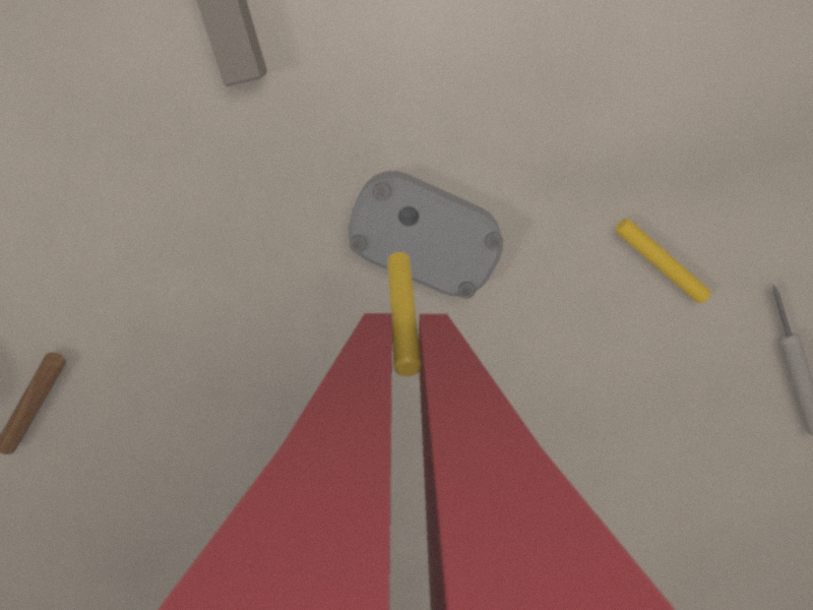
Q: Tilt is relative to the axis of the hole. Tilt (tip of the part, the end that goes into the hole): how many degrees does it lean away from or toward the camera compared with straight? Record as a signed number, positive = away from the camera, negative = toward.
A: -14°
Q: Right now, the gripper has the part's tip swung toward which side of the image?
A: Left
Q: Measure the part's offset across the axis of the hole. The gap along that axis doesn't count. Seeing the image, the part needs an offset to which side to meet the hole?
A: The right
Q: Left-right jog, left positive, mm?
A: -2 mm
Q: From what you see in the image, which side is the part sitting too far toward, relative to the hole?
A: The left
